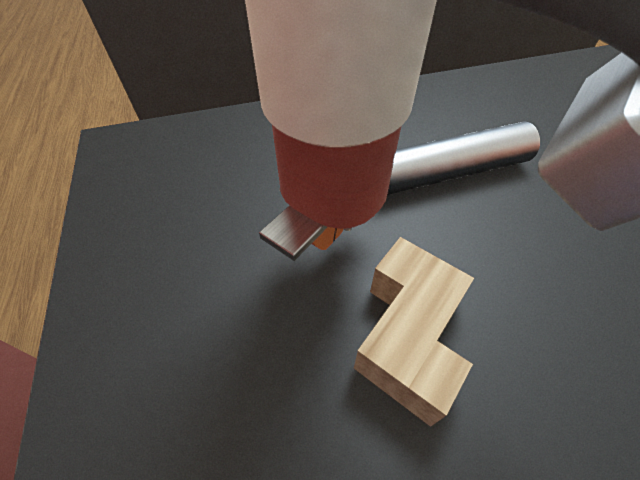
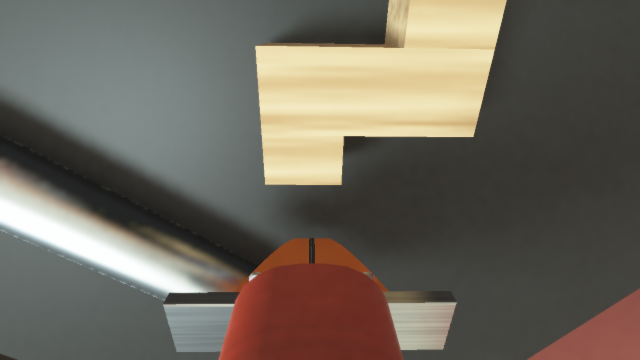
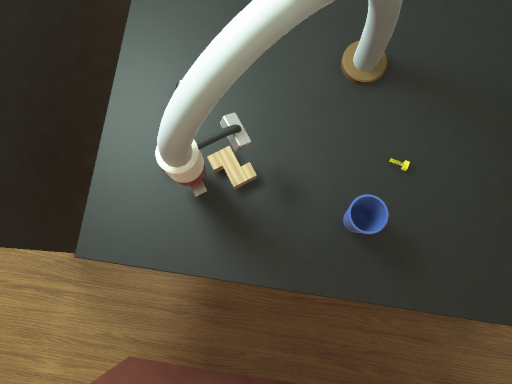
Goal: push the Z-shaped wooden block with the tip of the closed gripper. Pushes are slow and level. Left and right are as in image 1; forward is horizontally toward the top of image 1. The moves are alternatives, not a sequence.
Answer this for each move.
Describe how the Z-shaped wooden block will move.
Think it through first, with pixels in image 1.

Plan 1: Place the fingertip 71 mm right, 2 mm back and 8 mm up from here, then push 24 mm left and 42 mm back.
Center of mass: (414, 323)
Path: (440, 235) to (413, 292)
Looking along the push, its line passes 7 mm right of the center of mass.
Pushing on the right turns it counterclockwise.
Answer: It slides, and turns counterclockwise by about 10° (seen from above).

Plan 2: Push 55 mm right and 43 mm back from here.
Center of mass: (414, 323)
Path: (331, 240) to (423, 297)
Looking along the push, its line passes 20 mm left of the center of mass.
Pushing on the left turns it clockwise.
Answer: It slides, and turns clockwise by about 15° (seen from above).

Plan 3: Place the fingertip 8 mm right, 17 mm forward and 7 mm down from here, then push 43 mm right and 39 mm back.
Center of mass: (414, 323)
Path: (341, 227) to (410, 274)
Looking along the push, its line passes 32 mm left of the center of mass.
Pushing on the left turns it clockwise.
Answer: It slides, and turns clockwise by about 10° (seen from above).

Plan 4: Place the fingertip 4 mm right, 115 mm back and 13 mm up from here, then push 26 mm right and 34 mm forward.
Center of mass: (414, 323)
Path: (344, 427) to (393, 352)
The line of the push goes through the center of mass.
That leaves almost no lever to turn it.
Answer: It slides along with almost no turn.

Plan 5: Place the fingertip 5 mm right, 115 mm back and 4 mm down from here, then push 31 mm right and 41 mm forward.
Center of mass: (414, 323)
Path: (344, 433) to (397, 350)
The line of the push goes through the center of mass.
That leaves almost no lever to turn it.
Answer: It slides along with almost no turn.
